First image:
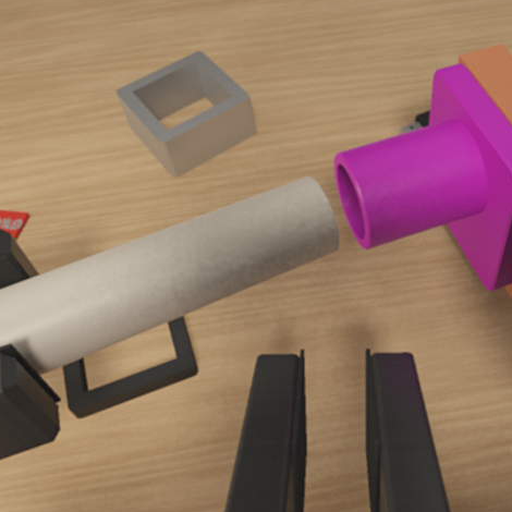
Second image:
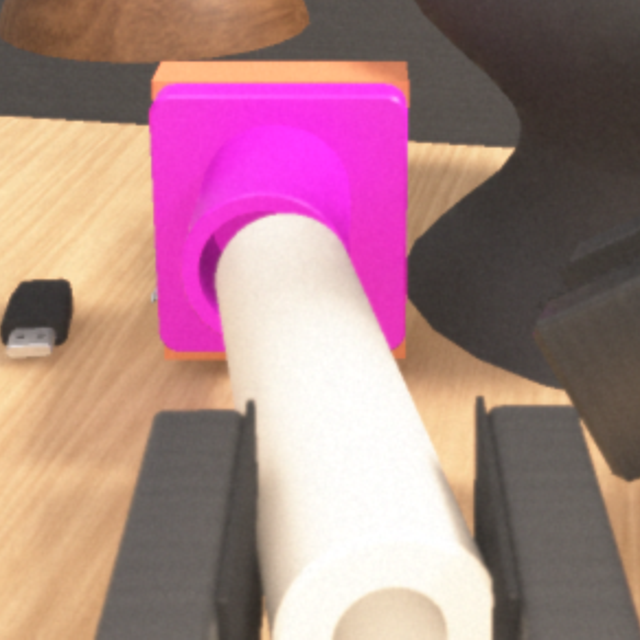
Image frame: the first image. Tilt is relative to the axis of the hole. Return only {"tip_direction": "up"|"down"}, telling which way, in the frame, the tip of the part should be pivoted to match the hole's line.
{"tip_direction": "down"}
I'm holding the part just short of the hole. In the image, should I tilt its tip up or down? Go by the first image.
Down
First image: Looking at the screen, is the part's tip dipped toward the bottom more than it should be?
No
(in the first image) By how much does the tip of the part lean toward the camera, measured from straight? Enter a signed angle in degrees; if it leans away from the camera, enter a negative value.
-9°
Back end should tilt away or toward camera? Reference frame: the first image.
away
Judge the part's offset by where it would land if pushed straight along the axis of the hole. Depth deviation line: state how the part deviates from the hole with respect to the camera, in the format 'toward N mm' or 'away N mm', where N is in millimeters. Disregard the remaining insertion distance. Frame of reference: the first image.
toward 4.5 mm
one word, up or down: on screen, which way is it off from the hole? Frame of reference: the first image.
down
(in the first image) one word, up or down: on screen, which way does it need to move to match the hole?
up
